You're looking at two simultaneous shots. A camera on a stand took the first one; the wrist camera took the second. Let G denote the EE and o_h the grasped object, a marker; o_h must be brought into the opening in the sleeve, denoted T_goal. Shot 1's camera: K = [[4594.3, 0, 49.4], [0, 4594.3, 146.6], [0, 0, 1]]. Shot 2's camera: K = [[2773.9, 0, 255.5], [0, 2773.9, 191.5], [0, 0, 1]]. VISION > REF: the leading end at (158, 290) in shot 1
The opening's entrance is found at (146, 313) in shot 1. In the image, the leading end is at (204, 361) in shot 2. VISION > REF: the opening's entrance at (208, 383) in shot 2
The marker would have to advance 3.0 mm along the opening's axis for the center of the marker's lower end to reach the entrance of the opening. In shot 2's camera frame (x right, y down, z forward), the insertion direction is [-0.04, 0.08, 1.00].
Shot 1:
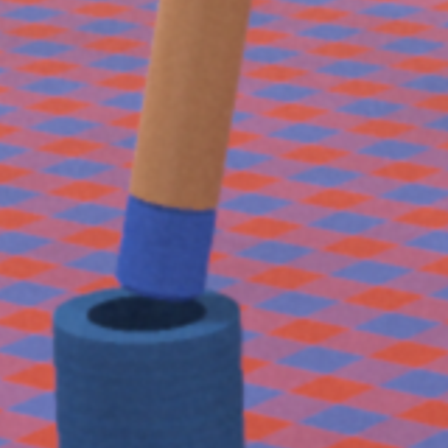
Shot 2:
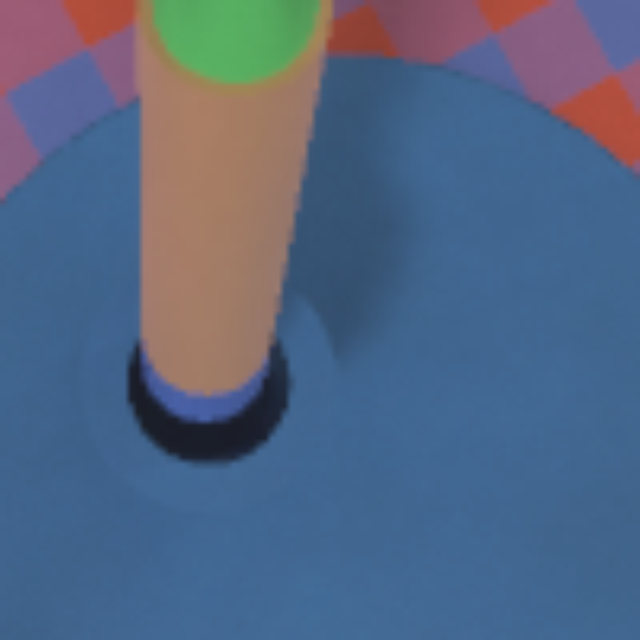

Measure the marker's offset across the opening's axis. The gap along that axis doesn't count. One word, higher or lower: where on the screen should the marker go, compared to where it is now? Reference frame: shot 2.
lower
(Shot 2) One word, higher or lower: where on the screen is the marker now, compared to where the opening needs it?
higher
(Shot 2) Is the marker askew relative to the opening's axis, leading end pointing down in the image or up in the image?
down
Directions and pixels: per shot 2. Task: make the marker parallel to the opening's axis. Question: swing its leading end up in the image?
yes
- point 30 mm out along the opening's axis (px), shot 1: (139, 112)
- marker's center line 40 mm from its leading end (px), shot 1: (202, 20)
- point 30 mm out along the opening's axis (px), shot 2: (215, 380)
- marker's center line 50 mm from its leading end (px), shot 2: (215, 236)
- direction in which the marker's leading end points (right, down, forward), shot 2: [-0.04, 0.28, 0.96]
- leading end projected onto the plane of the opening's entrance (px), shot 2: (203, 362)
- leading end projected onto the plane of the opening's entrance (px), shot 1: (159, 309)
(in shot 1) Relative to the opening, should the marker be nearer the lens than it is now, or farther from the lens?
Nearer
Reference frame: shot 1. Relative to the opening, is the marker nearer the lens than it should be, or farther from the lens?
Farther
